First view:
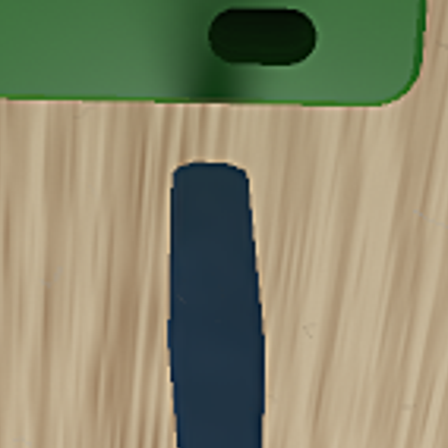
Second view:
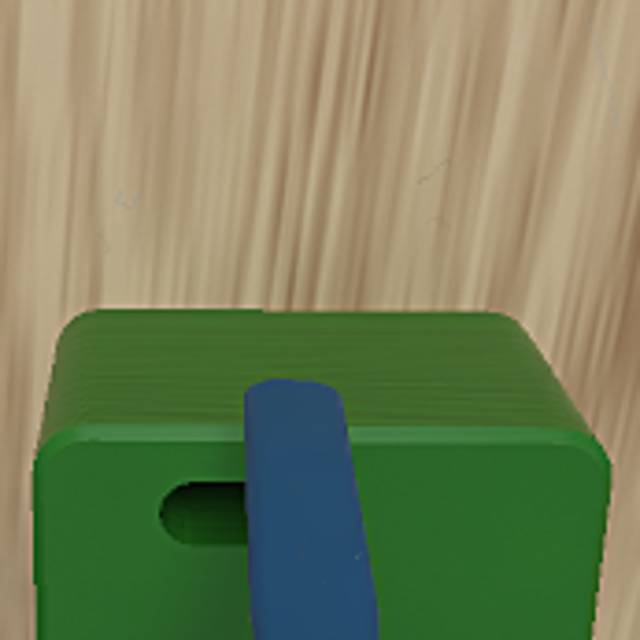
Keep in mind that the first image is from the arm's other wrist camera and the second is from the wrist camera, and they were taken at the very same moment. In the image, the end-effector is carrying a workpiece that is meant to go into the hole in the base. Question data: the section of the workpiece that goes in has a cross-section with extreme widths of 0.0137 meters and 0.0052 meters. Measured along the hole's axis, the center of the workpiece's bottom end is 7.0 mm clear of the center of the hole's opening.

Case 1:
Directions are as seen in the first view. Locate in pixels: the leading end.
(209, 170)
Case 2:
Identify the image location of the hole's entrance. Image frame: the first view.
(262, 36)
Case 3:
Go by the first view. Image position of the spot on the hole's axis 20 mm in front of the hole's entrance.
(264, 79)
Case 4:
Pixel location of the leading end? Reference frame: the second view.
(292, 389)
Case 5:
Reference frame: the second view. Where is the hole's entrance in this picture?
(223, 514)
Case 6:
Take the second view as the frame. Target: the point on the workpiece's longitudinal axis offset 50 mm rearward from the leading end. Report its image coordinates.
(309, 565)
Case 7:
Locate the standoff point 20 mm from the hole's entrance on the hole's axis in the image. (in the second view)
(228, 576)
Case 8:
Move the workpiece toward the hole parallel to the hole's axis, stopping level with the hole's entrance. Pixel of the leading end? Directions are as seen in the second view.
(288, 372)
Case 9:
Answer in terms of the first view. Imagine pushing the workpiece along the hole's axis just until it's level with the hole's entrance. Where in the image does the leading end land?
(210, 153)
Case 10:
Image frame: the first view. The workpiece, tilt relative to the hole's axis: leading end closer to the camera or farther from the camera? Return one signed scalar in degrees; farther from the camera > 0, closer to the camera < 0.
1.9
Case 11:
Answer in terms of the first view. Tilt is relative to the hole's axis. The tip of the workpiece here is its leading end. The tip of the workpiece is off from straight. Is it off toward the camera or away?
away
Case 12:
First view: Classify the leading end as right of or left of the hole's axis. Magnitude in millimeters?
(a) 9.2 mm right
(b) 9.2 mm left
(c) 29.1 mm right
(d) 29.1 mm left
b
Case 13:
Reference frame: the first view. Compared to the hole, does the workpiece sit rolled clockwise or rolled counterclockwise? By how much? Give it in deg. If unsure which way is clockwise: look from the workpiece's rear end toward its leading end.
clockwise, 2.1 degrees
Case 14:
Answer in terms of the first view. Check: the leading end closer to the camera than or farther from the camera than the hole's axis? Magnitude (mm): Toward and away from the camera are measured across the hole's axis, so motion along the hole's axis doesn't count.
farther, 23.0 mm
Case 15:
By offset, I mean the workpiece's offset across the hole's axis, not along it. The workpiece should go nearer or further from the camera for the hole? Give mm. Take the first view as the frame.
Nearer, 23.0 mm.
